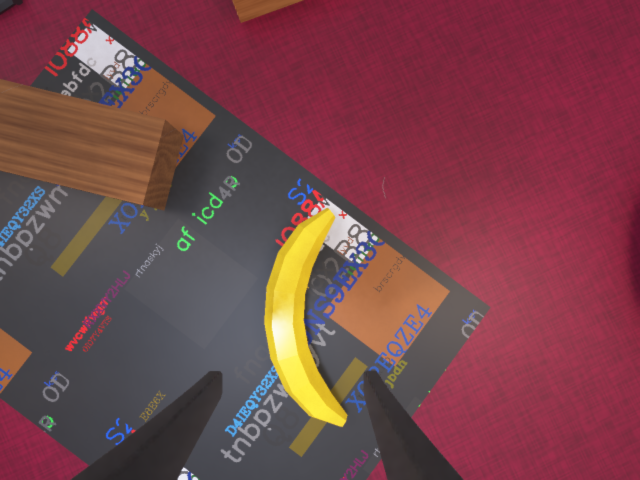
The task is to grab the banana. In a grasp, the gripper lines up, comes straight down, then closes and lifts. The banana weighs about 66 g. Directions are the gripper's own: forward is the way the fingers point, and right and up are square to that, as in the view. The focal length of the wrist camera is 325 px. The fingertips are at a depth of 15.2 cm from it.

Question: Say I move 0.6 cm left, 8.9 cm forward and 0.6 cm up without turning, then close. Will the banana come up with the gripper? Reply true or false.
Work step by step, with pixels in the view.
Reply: Open fingertips: (248, 325) and (337, 325)
Their height above the table: 0.7 cm
Way in: clear.
The fingers overlap it by 1.8 cm from their tips.
Width at the pads: 3.0 cm
Once gripped, the pads press on it about 5° from head-on.
Weight: about 66 g
Center of mass: (297, 320), 1.0 cm horizontally from the middle of where it's gripped
The pads can hold that.
Answer: true

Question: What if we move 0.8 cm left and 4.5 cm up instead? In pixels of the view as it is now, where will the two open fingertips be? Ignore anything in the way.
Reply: (205, 287) and (345, 287)

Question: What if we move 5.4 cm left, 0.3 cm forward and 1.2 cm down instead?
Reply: (109, 406) and (249, 405)

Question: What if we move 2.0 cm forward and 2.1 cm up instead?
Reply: (233, 327) and (357, 327)

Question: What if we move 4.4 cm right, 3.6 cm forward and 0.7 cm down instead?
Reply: (316, 370) and (430, 370)

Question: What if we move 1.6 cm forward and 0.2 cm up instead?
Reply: (231, 367) and (358, 367)

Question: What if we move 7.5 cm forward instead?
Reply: (253, 339) and (347, 339)

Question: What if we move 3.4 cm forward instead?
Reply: (239, 359) and (354, 359)
